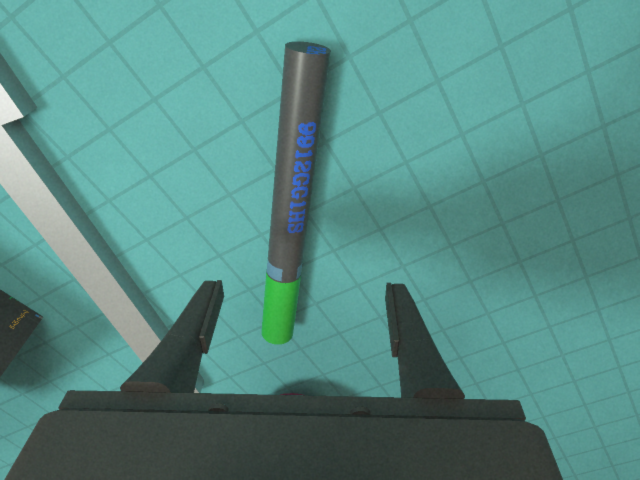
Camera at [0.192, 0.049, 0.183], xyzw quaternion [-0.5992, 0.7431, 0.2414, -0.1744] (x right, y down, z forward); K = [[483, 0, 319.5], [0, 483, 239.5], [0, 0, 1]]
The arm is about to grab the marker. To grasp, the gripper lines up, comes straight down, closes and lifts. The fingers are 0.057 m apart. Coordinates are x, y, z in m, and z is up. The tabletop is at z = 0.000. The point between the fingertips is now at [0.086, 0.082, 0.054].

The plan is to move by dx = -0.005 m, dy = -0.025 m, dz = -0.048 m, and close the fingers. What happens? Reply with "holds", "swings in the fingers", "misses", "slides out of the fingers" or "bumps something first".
bumps something first

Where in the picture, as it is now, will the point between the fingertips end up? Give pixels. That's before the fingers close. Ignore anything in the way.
[369, 216]

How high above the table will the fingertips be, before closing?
0.006 m
